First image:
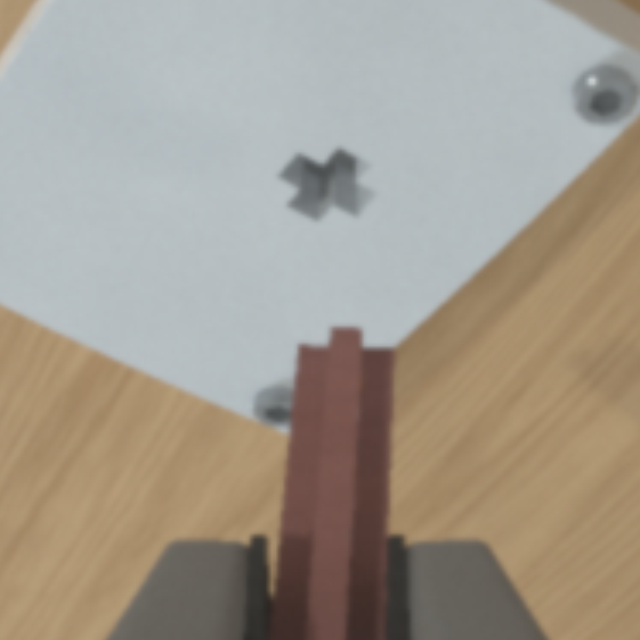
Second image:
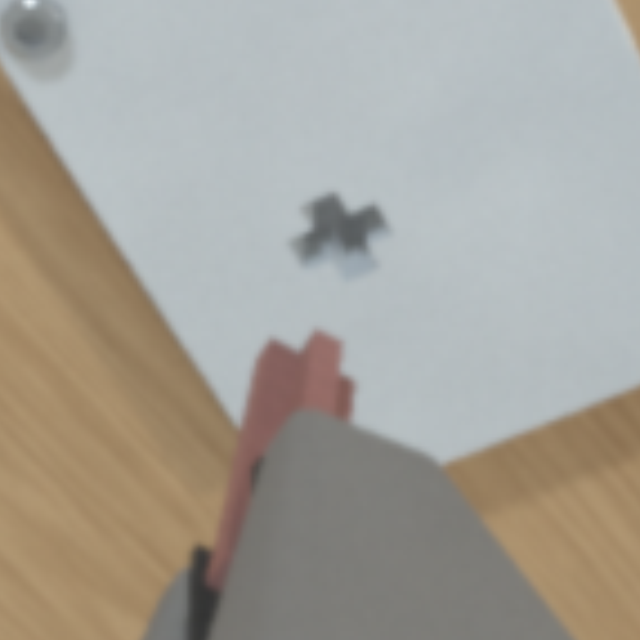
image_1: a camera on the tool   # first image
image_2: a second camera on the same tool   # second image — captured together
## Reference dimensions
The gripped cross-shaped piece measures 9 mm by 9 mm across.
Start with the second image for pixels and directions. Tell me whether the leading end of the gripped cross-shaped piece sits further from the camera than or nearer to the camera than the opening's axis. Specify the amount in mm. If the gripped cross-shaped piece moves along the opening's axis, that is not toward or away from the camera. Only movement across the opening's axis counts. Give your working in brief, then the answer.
The second image: tip at [305, 370], opening at [339, 237]
The first image: tip at [346, 355], opening at [328, 185]
Let g be the gap along the axis, d the offset away from the second image's camera, and s the offset to the right in the second image
s ≈ -2.7 mm
In the second image it looks 12.3 mm out along the axis: 0.51 g + 0.86 d + 0.01 s = 12.3
In the first image it looks 16.2 mm out along the axis: 0.67 g - 0.36 d - 0.65 s = 16.2
Solving: g = 22.2 mm, d = 1.2 mm
Final answer: further, 1.2 mm
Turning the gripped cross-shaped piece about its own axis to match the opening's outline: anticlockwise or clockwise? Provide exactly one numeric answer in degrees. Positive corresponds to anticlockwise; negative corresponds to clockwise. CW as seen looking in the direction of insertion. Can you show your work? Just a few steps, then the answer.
Across its tip, its midline runs from [262, 348] to [348, 392]
Matched to the opening, that would run from [283, 332] to [327, 408]
So it's rolled about 34° anticlockwise
Final answer: -34
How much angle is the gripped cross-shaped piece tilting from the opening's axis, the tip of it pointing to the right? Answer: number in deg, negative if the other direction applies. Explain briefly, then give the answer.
Tip at [305, 370]
10 mm back along its center line: [295, 430]
If it were straight, that would be at [302, 436]
The difference has a component of 6.5 px to the left
At about 11.57 px/mm, that's 6.5 / 11.57 = 0.6 mm
Its rear end leans asin(0.6 / 10) = 3° that way, so its tip points to the right
Final answer: 3
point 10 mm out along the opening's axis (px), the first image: [324, 251]
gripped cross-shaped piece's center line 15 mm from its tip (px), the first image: [337, 491]
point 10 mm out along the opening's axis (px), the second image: [338, 289]
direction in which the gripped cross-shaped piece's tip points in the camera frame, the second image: [0.07, -0.36, 0.93]
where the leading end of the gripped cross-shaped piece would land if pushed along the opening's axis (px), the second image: [312, 247]
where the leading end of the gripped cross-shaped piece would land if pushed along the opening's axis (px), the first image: [350, 198]
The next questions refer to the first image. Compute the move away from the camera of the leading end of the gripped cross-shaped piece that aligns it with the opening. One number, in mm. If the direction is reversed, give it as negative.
-1.8
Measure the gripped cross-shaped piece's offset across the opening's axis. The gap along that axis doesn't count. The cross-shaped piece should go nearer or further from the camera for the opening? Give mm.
Nearer, 1.8 mm.
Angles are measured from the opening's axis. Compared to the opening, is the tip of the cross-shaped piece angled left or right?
Right.
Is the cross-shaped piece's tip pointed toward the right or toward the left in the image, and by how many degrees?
Toward the right, 2°
